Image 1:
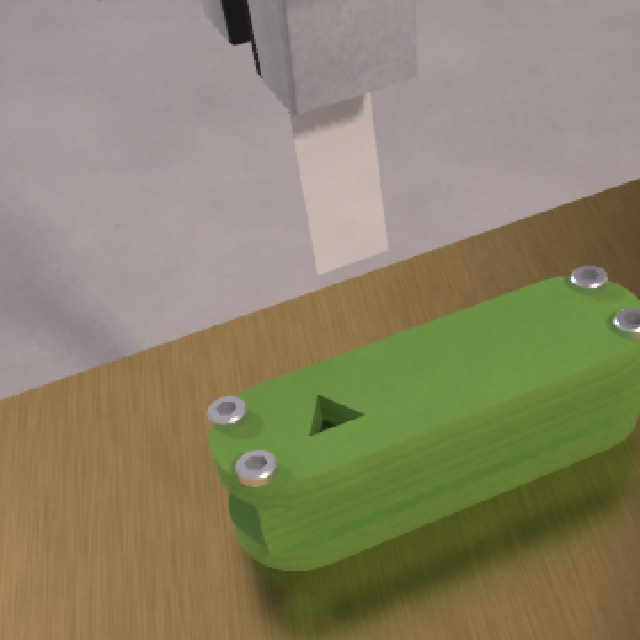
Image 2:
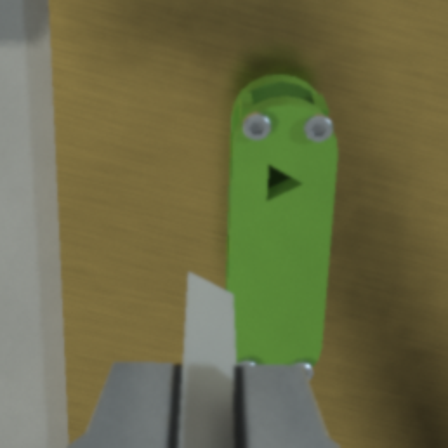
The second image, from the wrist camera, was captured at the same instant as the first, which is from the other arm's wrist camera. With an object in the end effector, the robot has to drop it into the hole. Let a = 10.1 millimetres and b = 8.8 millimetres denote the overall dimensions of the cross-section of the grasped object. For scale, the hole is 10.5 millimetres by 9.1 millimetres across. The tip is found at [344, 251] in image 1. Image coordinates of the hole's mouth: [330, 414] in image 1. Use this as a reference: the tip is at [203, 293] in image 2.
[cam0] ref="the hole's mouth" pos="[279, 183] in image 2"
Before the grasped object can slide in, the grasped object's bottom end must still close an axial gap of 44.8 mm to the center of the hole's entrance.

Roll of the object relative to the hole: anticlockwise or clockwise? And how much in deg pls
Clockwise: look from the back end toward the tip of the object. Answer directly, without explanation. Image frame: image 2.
Anticlockwise, 1°

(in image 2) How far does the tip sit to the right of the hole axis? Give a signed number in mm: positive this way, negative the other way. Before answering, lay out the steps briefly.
Tip at [203, 293], hole at [279, 183]
Gap along the axis ≈ 44.8 mm
Pushed straight in, it lands at [205, 184]
Its miss has a component of 73.8 px to the left
Scale that way ≈ 3.95 px/mm
Offset = 73.8 / 3.95 = 18.7 mm
Answer: -18.7
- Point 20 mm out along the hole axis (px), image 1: [313, 323]
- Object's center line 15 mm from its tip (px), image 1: [328, 149]
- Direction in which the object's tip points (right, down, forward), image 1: [0.07, 0.68, 0.73]
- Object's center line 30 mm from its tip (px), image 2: [200, 414]
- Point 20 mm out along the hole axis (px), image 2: [287, 225]
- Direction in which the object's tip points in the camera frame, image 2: [0.02, -0.30, 0.95]
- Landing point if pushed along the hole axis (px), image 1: [379, 482]

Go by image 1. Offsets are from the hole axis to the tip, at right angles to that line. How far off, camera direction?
17.7 mm too close to the camera.

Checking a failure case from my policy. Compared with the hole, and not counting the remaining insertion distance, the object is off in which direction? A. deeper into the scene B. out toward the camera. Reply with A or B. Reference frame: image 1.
B
